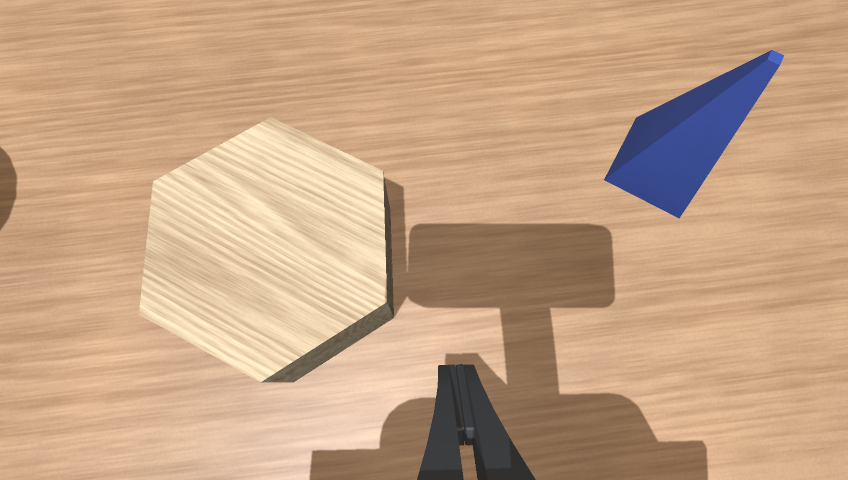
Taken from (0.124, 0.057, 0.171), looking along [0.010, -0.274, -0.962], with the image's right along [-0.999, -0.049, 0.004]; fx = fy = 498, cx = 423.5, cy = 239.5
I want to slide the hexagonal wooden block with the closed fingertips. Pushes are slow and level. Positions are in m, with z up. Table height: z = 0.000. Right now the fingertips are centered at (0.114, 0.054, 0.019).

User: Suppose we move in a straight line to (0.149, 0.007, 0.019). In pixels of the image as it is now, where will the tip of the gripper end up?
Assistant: (351, 217)

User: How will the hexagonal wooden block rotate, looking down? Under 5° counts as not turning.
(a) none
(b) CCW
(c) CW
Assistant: b
